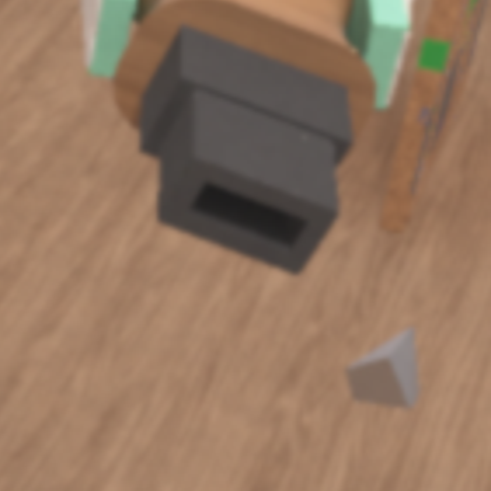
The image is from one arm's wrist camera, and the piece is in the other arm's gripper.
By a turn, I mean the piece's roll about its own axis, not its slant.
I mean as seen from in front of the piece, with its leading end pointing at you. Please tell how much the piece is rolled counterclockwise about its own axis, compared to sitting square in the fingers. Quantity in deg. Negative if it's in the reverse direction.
-16
